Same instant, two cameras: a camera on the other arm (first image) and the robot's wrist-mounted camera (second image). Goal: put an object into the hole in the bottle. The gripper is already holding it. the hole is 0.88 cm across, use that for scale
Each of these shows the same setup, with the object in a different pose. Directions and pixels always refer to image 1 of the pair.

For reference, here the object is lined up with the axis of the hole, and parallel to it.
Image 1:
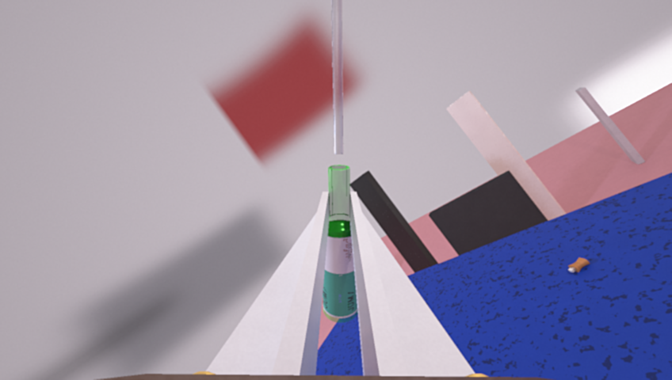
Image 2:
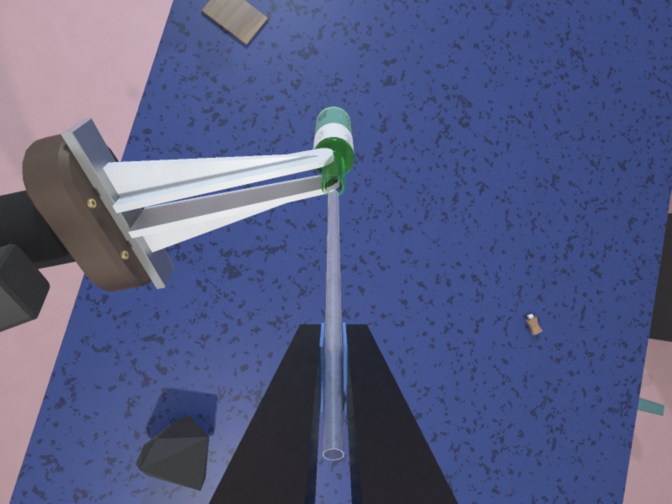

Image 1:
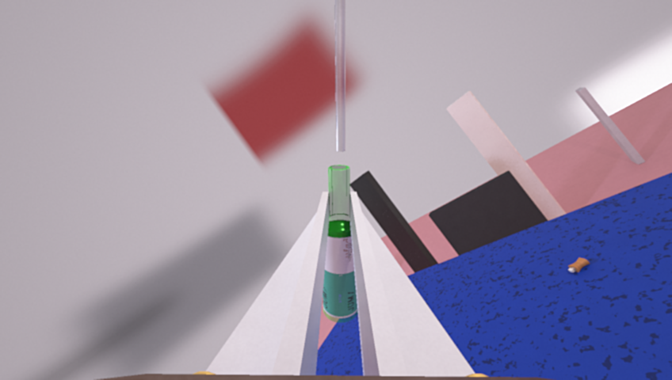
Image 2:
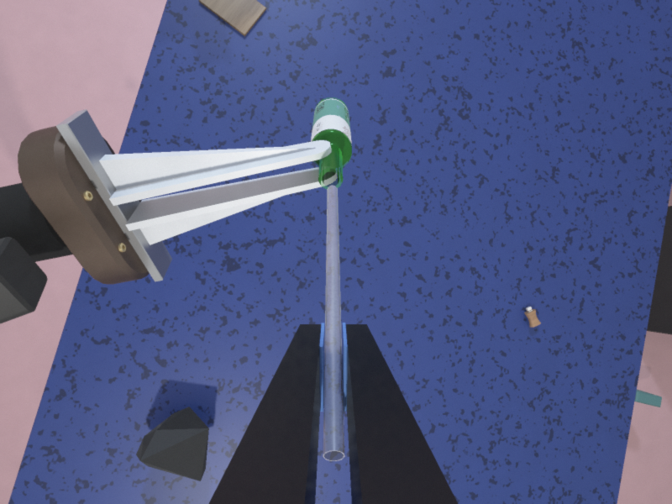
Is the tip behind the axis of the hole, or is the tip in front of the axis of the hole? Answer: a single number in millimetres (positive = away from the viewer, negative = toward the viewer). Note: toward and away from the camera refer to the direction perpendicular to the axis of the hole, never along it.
0.7
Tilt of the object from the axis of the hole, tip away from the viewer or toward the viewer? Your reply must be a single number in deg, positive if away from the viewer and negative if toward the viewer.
0
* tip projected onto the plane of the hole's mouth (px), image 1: (341, 166)
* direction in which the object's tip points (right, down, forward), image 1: [0.01, 0.95, 0.32]

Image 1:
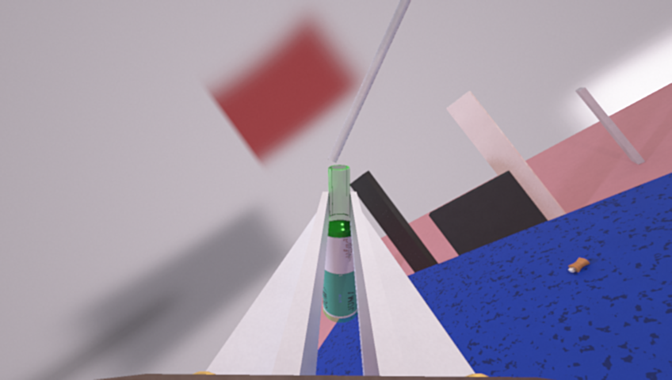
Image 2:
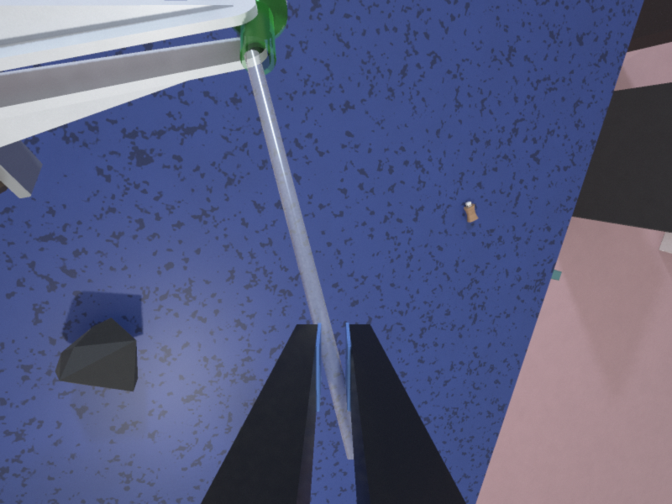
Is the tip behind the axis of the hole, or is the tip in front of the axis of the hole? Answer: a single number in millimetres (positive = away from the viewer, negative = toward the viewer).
-1.2
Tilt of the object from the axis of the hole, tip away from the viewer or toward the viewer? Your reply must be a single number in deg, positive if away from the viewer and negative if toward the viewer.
-7
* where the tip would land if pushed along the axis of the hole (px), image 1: (332, 167)
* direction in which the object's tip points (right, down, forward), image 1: [-0.42, 0.89, 0.19]

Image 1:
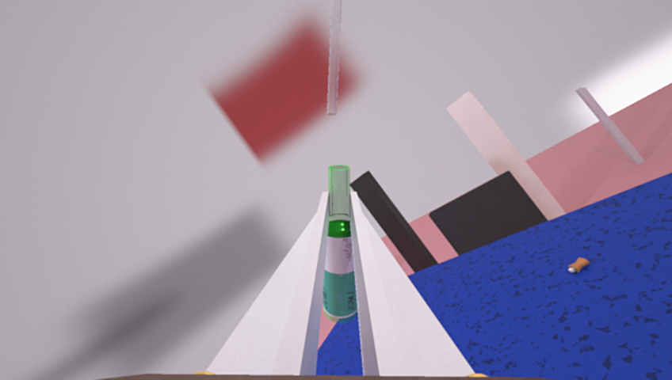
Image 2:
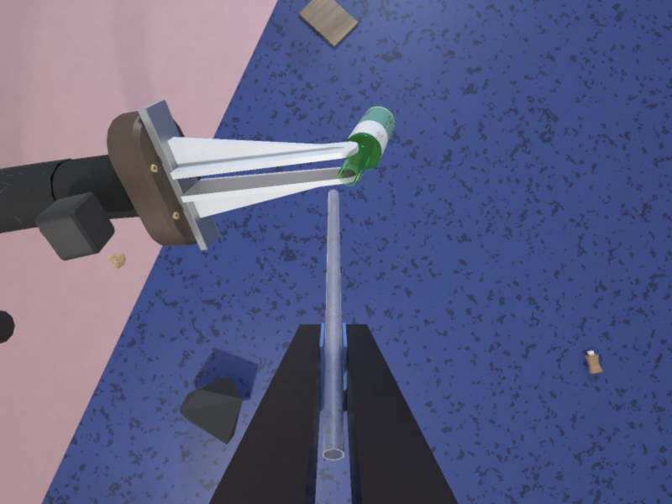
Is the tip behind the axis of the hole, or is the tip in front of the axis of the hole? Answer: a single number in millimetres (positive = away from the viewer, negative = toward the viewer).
-0.4
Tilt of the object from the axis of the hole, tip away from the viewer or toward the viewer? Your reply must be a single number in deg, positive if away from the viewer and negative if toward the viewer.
-14
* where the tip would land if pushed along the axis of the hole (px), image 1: (332, 167)
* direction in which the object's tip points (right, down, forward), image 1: [-0.05, 1.00, 0.08]
